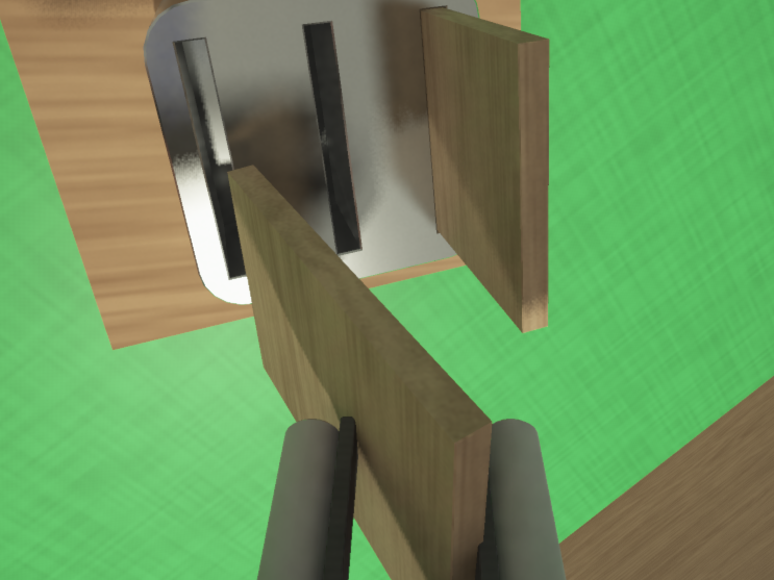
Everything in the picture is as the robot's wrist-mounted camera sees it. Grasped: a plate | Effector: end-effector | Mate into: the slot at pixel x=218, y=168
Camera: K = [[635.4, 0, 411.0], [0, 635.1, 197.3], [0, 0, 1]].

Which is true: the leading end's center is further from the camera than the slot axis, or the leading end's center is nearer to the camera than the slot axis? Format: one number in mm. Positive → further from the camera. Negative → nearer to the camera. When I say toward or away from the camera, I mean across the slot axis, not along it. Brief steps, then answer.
Leading end at (258, 274), slot at (218, 168)
Gap along the axis ≈ 6.3 mm
Pushed straight in, it lands at (255, 261)
Its miss has a component of 97.7 px further from the camera
Scale that way ≈ 4.24 px/mm
Offset = 97.7 / 4.24 = 23.0 mm
Final answer: 23.0

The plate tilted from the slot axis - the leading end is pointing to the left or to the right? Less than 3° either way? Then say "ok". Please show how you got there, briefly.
Leading end at (258, 274)
50 mm back along its center line: (373, 435)
If it were straight, that would be at (289, 435)
The difference has a component of 85.7 px to the right
At about 6.65 px/mm, that's 85.7 / 6.65 = 12.9 mm
Its tail end leans asin(12.9 / 50) = 15° that way, so its leading end points to the left
Final answer: left

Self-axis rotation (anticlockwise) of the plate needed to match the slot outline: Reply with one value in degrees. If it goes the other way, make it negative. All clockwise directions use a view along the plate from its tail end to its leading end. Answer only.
1

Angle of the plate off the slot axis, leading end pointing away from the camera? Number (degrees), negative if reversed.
-7

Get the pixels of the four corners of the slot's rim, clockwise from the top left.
(174, 43), (204, 39), (254, 273), (229, 278)

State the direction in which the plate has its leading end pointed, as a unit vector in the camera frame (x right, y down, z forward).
[-0.54, -0.42, 0.73]
